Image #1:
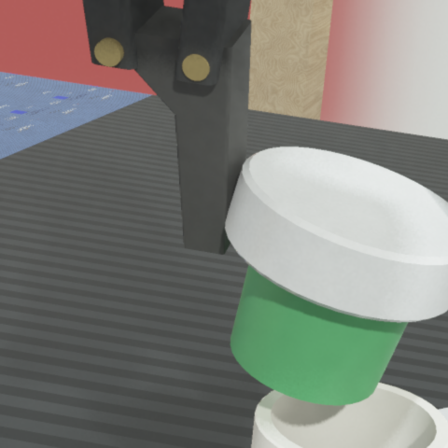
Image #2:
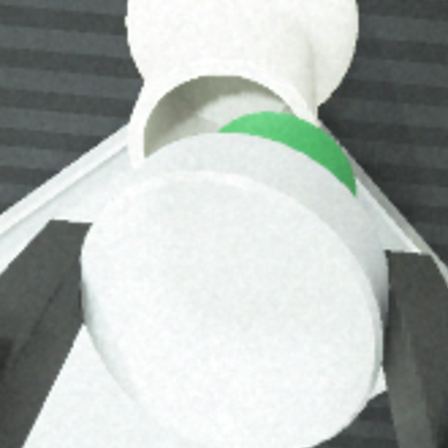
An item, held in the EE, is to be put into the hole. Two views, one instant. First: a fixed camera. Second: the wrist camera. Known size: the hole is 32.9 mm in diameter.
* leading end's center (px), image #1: (304, 359)
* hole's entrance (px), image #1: (354, 419)
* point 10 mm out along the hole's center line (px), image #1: (360, 373)
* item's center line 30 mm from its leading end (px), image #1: (353, 224)
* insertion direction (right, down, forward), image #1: [-0.13, 0.95, 0.28]
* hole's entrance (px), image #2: (223, 147)
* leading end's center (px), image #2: (277, 186)
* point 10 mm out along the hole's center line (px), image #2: (218, 178)
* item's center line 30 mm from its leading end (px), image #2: (231, 295)
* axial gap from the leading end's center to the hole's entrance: 1.09 cm
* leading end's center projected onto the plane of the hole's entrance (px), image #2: (278, 152)
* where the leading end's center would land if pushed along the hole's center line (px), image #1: (299, 409)
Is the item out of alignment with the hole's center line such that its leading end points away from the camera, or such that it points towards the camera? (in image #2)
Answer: away
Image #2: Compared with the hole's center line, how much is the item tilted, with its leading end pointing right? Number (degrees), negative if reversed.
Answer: 13
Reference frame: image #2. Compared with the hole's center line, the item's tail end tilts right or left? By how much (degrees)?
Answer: left, 13°
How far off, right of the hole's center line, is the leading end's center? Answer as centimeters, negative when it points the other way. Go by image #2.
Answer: 1.11
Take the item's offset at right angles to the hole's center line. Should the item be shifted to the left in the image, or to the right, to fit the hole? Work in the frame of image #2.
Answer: It should be shifted to the left.
